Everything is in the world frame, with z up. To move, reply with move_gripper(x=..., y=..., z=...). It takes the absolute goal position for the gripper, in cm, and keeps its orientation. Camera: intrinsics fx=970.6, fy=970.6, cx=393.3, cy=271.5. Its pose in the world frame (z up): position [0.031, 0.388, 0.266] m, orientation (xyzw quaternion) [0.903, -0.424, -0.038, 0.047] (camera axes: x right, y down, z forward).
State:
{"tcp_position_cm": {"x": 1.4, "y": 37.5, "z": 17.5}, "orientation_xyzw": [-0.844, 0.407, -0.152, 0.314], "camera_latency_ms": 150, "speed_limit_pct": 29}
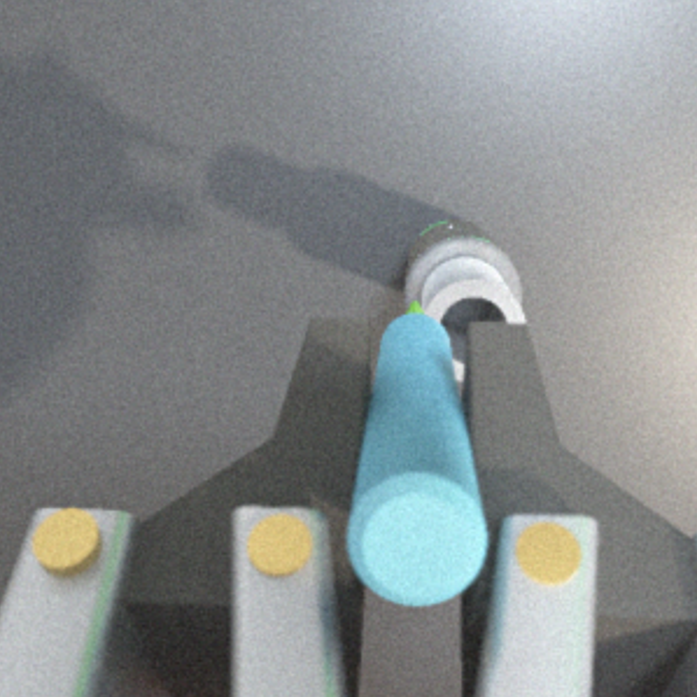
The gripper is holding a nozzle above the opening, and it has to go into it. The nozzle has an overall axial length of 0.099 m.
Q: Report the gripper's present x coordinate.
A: 1.4
